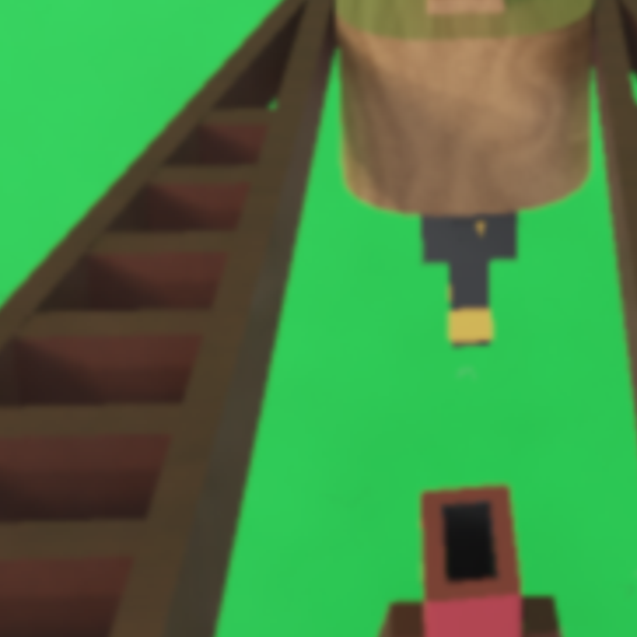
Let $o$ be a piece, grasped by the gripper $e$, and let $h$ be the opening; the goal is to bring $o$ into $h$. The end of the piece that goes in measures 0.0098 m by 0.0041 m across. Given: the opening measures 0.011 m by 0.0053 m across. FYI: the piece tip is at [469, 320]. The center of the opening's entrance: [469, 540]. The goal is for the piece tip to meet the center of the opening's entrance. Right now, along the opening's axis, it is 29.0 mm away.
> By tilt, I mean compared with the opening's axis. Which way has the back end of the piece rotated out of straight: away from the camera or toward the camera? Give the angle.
Away from the camera, 3°
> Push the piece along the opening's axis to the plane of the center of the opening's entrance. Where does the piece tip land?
[473, 543]
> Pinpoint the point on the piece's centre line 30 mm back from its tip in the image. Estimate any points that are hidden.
[464, 53]
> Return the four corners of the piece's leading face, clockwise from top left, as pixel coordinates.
[449, 295], [485, 293], [490, 345], [451, 348]
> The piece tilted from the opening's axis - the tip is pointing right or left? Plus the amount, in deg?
0 degrees
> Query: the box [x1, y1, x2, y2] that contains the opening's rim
[442, 501, 496, 581]
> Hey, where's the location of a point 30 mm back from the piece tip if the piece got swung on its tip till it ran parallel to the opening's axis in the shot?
[464, 59]
